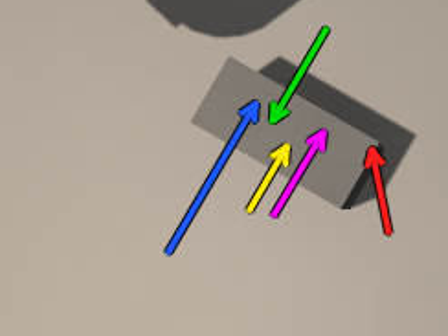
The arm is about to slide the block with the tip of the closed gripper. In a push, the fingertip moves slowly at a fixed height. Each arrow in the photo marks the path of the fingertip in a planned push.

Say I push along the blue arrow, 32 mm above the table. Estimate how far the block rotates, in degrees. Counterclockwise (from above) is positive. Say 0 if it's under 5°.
-41
